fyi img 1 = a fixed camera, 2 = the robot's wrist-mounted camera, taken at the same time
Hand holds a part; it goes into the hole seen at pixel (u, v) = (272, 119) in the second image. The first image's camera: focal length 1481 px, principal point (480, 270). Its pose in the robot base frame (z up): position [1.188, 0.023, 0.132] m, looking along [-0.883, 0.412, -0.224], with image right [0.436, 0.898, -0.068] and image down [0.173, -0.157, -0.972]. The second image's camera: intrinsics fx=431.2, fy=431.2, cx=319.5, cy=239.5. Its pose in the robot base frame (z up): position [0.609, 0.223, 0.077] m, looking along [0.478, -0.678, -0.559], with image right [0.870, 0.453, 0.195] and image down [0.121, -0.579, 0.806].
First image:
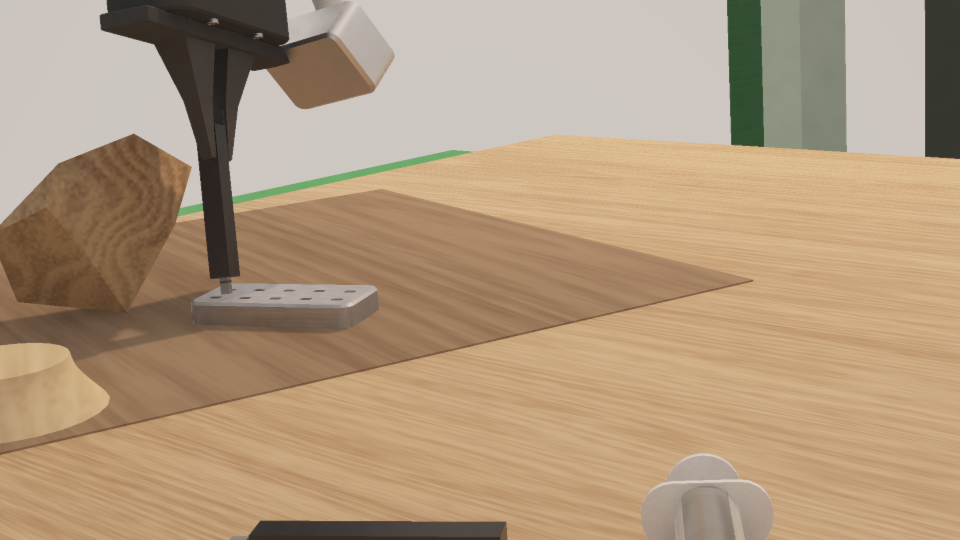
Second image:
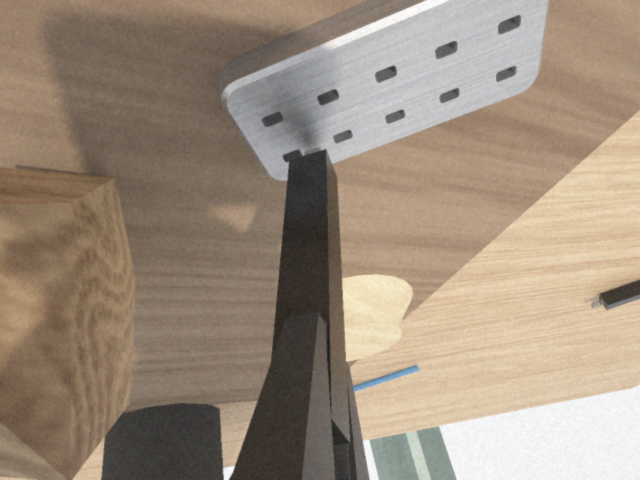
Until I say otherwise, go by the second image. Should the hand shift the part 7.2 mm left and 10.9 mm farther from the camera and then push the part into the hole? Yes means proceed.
No. That move goes the wrong way. Swing the part's rear end 10 deg right and 12 deg farther from the camera, pivoting on its tip. Shift the part 7.2 mm left and 10.9 mm closer to the camera. Then guide it straight in.
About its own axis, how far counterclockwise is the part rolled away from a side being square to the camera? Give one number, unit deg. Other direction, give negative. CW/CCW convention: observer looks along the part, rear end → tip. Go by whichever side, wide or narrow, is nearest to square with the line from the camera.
+20
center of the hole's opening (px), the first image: (230, 289)
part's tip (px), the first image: (226, 293)
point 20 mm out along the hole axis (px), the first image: (224, 239)
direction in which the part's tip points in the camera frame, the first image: [0.11, 0.99, -0.04]
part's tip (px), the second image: (313, 153)
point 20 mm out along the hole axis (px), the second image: (286, 189)
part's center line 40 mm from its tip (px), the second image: (311, 286)
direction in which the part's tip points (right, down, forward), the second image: [0.00, -0.70, 0.71]
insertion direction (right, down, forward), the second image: [-0.19, -0.81, 0.56]
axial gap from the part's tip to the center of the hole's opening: 1.5 mm
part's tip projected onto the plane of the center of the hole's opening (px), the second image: (312, 148)
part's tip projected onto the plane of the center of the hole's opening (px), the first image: (227, 297)
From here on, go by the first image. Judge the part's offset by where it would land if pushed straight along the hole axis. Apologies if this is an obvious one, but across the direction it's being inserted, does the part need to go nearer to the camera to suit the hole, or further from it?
further
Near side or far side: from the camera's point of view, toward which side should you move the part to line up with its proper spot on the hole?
Far side
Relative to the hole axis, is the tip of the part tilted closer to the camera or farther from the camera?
closer
